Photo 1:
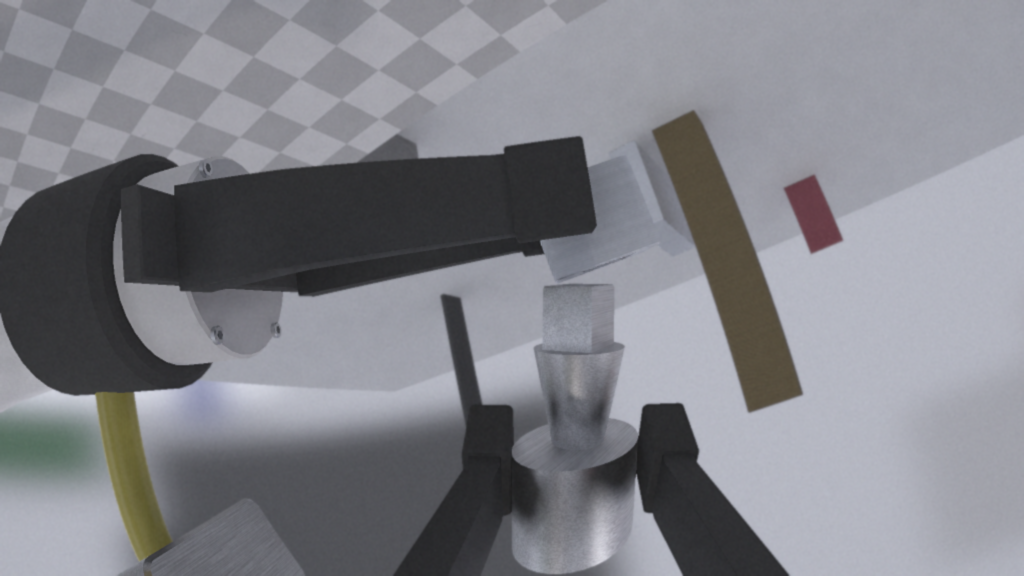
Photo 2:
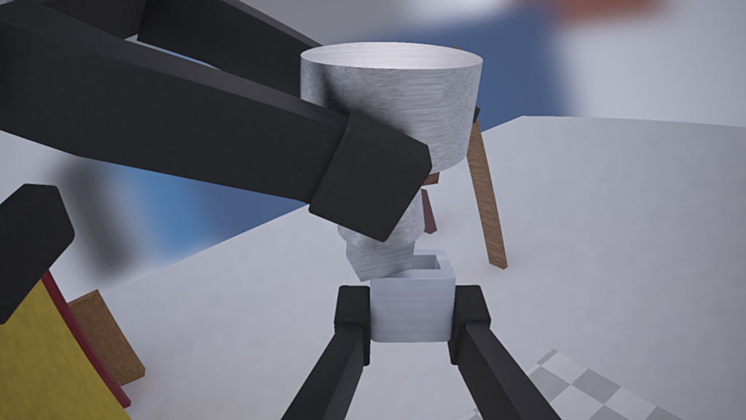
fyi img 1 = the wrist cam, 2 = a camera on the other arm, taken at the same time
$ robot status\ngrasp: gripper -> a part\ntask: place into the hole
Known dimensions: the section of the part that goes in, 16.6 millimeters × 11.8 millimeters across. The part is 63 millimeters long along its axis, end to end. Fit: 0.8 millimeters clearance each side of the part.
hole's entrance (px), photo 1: [606, 264]
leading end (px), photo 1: [580, 284]
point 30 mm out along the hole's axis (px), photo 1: [645, 373]
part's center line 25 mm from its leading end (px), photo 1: [579, 388]
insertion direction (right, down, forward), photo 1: [-0.34, -0.94, 0.06]
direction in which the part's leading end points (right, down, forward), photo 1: [0.00, -1.00, -0.03]
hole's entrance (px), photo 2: [411, 261]
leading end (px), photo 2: [378, 264]
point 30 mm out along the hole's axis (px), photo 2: [413, 171]
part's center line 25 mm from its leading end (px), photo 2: [384, 194]
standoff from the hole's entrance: 0.27 cm
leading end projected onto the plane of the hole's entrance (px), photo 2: [377, 272]
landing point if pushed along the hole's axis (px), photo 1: [576, 274]

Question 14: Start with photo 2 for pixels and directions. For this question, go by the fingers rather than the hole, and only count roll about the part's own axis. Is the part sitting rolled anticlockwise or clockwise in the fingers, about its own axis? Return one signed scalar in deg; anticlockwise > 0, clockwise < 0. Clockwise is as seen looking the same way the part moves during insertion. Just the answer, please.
25

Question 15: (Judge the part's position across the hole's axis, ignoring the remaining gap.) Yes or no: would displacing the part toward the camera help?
No

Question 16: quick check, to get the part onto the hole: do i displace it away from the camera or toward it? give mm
away from the camera, 9.5 mm

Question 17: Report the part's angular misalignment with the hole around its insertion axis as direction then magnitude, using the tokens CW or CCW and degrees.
CCW 25

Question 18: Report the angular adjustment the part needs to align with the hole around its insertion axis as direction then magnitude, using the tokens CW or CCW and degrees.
CW 25

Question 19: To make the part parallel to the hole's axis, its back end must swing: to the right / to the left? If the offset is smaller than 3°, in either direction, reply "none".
left

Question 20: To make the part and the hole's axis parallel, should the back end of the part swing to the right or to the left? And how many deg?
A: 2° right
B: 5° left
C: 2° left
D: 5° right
B

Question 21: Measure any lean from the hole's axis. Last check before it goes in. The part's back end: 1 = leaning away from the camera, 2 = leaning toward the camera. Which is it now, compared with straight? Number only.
2

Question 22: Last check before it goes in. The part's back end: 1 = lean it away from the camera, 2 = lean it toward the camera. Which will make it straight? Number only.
1

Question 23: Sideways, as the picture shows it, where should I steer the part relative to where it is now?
Further right

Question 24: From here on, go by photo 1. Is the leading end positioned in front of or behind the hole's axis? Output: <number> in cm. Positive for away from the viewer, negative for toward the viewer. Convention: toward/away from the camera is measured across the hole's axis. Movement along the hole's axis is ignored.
-1.18
